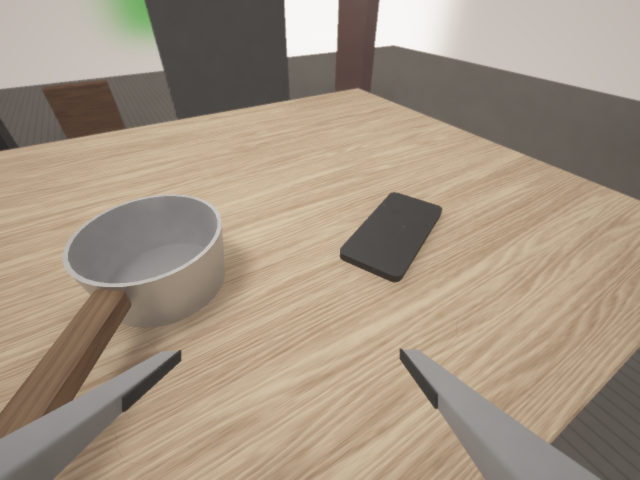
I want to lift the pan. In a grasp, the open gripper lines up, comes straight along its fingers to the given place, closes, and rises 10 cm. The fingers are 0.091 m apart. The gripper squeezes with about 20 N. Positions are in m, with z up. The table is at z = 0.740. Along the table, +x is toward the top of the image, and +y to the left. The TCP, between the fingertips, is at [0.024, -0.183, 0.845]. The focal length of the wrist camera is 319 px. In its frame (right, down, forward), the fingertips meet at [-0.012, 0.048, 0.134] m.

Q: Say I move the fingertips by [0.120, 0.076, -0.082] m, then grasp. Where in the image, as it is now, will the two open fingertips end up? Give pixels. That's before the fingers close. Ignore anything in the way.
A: [165, 277] and [269, 277]

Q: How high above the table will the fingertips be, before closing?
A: 0.022 m

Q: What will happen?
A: A finger hits the pan on the way in.
